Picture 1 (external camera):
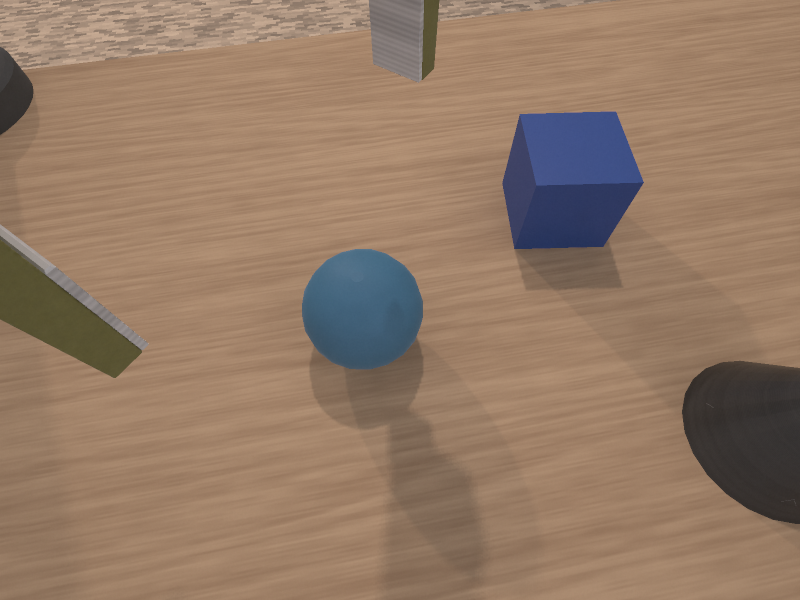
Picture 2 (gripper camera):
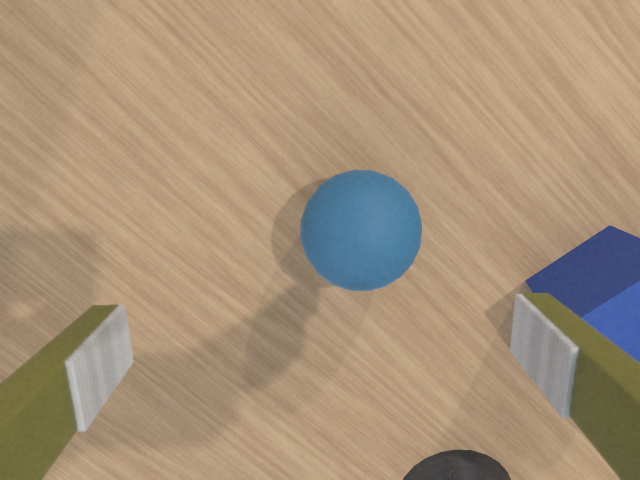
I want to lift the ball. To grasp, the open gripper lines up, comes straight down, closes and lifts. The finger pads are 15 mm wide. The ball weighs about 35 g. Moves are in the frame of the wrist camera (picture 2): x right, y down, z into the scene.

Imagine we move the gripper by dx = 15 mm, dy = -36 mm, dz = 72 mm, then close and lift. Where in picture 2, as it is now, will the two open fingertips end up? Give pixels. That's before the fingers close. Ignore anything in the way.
[244, 201] and [477, 195]

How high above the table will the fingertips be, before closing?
32 mm

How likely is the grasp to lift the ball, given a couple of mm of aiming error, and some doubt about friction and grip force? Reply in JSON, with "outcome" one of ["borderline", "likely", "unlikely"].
{"outcome": "borderline"}
